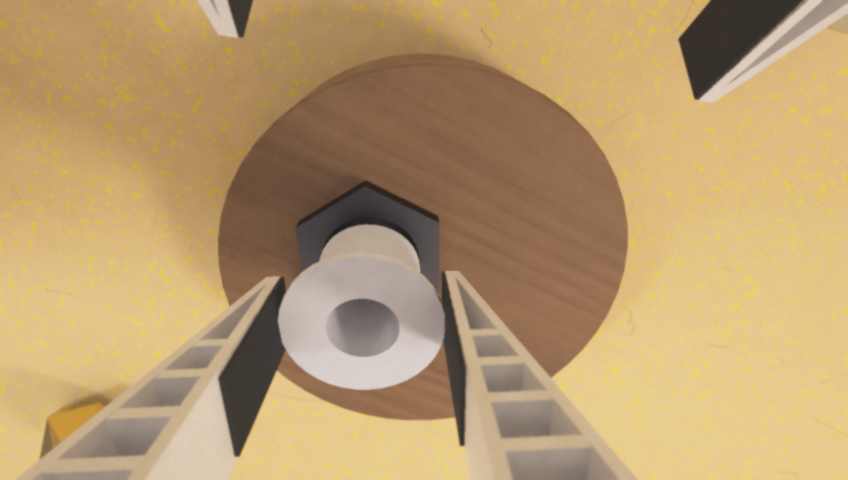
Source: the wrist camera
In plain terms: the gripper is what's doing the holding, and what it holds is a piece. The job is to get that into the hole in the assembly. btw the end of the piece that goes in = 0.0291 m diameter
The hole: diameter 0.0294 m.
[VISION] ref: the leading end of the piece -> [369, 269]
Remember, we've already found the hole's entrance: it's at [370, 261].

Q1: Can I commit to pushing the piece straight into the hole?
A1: Yes. It's lined up and straight, so guide it straight in.
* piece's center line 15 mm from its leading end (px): [366, 299]
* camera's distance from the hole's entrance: 13.3 cm
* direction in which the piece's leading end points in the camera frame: [-0.05, -0.46, 0.89]
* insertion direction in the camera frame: [-0.05, -0.45, 0.89]
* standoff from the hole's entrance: 4.8 mm
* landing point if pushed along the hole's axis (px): [370, 261]
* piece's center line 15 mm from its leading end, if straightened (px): [366, 299]
